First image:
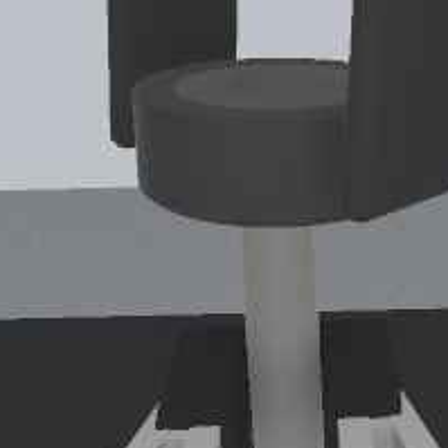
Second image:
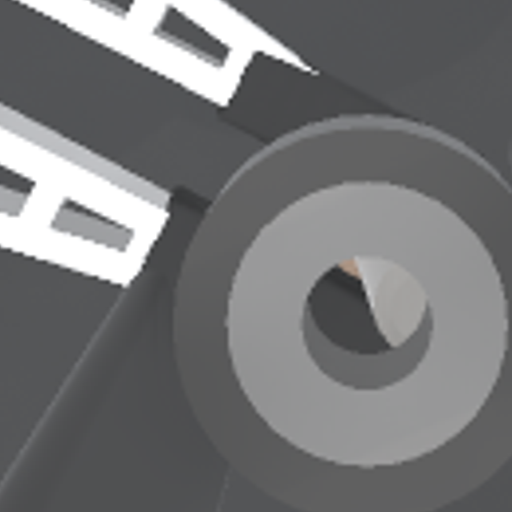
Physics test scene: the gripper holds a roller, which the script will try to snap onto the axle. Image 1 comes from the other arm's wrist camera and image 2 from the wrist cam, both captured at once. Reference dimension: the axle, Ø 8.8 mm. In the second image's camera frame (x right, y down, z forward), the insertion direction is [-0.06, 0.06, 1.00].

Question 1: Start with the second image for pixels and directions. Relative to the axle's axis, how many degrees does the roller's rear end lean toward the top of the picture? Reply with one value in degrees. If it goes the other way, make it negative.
0
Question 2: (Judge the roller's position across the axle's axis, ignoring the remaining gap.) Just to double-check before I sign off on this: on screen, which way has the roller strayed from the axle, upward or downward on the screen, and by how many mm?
Upward, 1.8 mm
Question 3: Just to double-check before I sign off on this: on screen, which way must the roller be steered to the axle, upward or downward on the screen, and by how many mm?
Downward, 1.8 mm
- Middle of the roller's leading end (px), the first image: x=279, y=182
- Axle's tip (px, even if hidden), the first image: x=274, y=188
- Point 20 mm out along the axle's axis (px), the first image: x=263, y=13
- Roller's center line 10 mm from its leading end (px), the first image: x=277, y=92
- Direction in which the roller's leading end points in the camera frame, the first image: [-0.01, 0.94, 0.34]
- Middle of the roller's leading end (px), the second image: x=367, y=293
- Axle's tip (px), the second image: x=425, y=308
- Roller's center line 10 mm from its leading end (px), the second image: x=367, y=320
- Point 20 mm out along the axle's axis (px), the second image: x=454, y=367
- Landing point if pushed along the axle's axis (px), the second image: x=365, y=288
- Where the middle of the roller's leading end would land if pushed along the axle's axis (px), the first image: x=280, y=201
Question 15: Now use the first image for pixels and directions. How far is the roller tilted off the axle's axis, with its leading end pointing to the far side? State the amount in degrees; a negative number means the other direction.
3
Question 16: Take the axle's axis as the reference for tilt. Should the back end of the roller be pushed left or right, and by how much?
Left, 2°
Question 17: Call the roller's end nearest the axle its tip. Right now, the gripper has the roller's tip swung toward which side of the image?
Left
